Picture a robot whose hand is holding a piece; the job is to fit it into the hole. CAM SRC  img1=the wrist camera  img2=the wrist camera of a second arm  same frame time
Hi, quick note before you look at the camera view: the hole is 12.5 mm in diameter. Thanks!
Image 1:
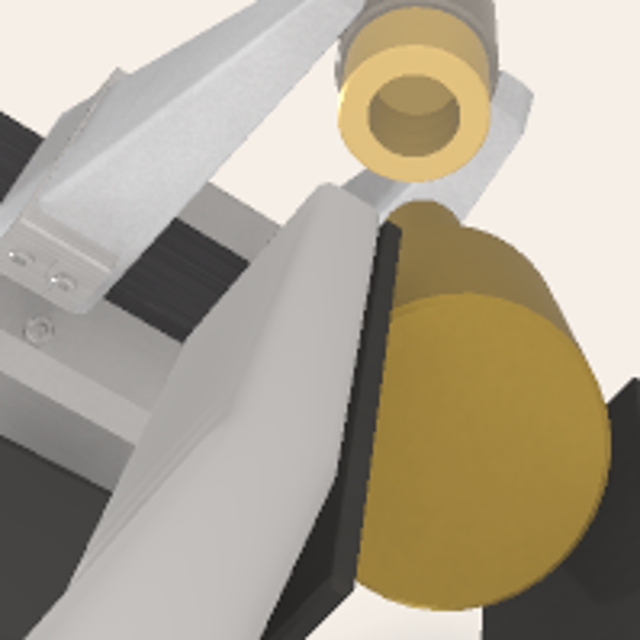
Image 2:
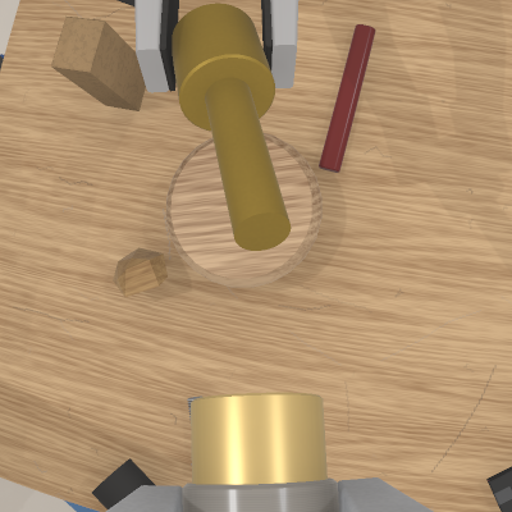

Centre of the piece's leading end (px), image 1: (421, 243)
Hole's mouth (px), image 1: (414, 116)
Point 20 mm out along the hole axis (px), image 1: (408, 196)
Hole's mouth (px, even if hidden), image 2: (256, 400)
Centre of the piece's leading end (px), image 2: (262, 232)
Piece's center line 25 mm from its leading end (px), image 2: (238, 137)
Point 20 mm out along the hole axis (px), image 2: (252, 279)
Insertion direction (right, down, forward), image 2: [0.04, 0.89, -0.45]
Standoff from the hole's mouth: 28 mm
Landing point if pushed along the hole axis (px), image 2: (269, 399)
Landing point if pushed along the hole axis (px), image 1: (427, 122)
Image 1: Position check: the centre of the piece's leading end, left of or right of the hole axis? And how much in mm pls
2 mm right
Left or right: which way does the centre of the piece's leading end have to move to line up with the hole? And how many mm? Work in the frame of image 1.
2 mm left
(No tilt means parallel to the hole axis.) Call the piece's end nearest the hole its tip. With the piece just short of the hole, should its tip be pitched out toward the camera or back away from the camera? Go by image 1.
Out toward the camera
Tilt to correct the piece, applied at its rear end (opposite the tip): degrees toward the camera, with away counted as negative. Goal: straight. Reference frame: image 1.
-21°
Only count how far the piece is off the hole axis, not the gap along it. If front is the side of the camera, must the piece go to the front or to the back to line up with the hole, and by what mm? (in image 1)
To the front, 1 mm.
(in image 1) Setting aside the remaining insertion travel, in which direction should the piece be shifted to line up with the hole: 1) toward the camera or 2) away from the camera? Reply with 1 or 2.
1
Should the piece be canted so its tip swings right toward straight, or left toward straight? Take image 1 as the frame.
Right
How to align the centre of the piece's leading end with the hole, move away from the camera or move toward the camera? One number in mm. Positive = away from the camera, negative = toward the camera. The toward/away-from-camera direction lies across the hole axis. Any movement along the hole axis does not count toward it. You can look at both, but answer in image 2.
0
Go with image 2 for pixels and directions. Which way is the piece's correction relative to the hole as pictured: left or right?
Left
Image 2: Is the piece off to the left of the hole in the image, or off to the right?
It's off to the right.
